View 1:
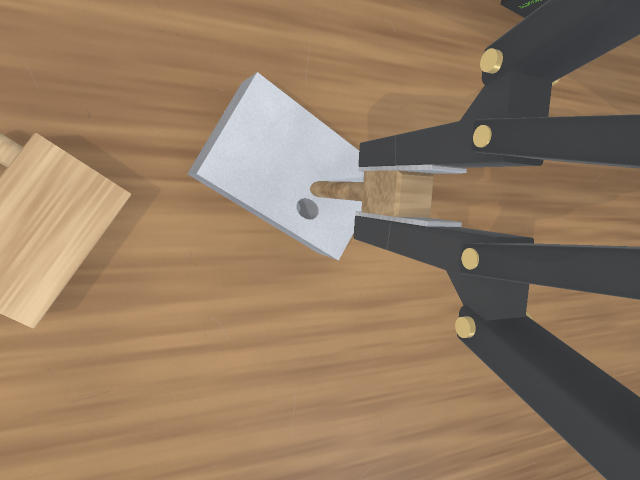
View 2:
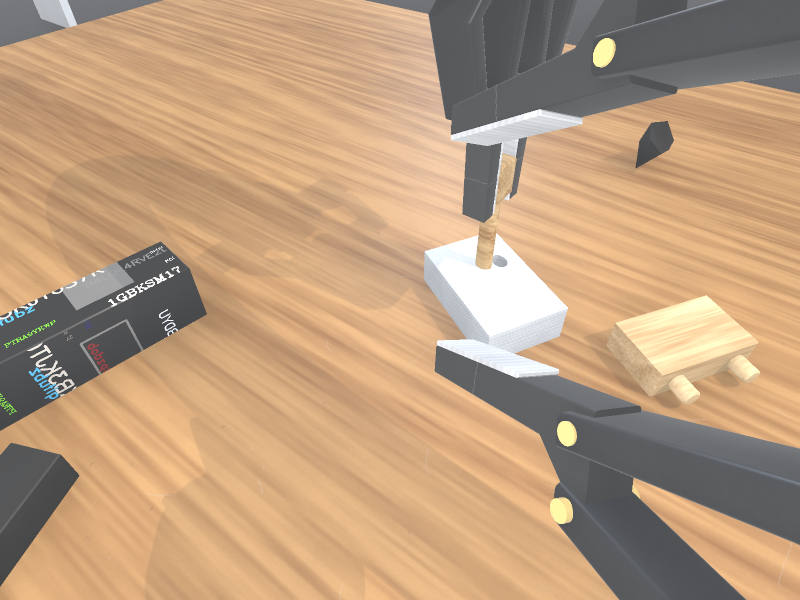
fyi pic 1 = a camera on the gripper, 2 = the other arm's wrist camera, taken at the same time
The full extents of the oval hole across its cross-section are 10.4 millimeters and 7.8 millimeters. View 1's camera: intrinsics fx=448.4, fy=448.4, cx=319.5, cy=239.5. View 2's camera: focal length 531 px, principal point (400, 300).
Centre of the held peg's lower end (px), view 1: (320, 189)
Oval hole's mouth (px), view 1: (307, 208)
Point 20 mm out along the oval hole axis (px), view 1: (330, 212)
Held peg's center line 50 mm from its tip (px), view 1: (391, 193)
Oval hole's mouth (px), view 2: (499, 260)
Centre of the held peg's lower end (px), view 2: (483, 265)
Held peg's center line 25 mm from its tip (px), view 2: (488, 226)
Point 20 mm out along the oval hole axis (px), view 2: (504, 230)
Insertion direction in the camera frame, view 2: [0.01, 0.71, 0.70]
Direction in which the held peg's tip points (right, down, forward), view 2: [0.01, 0.71, 0.70]
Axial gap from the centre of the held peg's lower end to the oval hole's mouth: 0 mm
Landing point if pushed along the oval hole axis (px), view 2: (483, 265)
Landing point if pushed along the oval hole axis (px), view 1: (320, 189)
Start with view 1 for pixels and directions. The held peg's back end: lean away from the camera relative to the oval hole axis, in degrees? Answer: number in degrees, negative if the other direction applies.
0
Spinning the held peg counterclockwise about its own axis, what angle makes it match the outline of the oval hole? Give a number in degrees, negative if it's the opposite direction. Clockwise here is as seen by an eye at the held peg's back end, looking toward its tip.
-28
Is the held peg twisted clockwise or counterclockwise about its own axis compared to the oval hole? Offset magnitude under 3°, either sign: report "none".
Counterclockwise
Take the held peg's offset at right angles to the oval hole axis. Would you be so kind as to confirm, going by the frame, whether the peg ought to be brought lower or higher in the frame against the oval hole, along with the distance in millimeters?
Lower, 8 mm
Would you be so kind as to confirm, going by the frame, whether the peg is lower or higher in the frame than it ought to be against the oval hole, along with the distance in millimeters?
Higher, 8 mm
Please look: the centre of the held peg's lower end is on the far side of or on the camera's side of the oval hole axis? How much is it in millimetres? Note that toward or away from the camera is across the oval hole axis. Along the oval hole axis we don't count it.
Far side, 4 mm
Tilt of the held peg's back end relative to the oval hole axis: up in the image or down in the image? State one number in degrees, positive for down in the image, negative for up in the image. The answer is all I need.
0
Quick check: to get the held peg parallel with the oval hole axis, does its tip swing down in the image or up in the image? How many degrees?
0°
